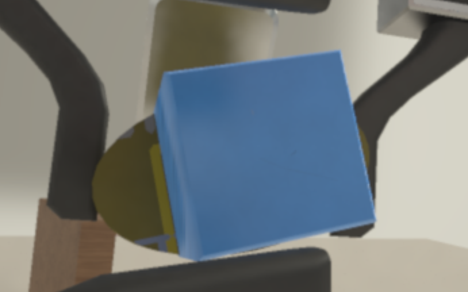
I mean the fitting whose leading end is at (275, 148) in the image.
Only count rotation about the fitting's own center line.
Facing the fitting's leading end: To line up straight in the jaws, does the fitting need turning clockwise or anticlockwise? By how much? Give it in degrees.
clockwise, 15 degrees

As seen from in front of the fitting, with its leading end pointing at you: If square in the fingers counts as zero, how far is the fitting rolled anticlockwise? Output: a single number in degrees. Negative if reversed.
15

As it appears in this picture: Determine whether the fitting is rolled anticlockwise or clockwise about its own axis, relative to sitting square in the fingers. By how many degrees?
anticlockwise, 15 degrees
